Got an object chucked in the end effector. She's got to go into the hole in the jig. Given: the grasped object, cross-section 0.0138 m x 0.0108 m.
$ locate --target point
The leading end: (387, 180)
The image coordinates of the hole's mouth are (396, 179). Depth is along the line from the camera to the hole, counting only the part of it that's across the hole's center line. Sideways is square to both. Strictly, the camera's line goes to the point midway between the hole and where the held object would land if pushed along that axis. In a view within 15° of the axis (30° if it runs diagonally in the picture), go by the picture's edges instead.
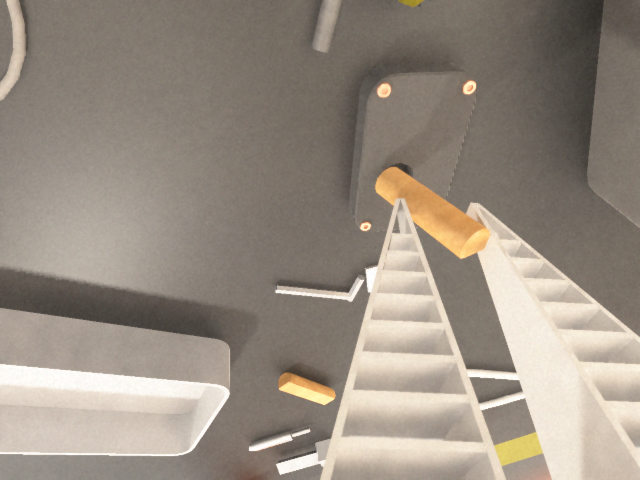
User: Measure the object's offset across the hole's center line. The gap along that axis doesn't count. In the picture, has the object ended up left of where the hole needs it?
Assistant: Yes
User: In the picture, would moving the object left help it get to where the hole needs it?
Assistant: No
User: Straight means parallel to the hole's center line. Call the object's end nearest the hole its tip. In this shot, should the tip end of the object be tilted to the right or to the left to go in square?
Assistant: It should be tilted to the right.
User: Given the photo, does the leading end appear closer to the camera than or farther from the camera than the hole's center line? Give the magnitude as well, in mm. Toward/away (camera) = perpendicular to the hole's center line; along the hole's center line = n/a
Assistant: 4.5 mm closer
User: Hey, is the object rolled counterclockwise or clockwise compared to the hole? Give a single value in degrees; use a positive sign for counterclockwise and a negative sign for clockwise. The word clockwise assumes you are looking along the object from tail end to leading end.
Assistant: -2
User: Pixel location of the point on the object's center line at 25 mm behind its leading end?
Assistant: (426, 209)
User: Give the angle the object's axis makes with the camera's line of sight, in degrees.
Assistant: 50
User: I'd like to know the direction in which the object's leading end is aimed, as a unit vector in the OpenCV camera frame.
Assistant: [-0.51, -0.56, 0.66]
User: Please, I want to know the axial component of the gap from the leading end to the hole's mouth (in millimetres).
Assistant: 3.1
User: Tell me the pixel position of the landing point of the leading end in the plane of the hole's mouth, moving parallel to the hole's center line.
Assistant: (384, 176)
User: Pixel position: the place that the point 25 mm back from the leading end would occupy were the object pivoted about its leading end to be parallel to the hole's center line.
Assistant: (406, 215)
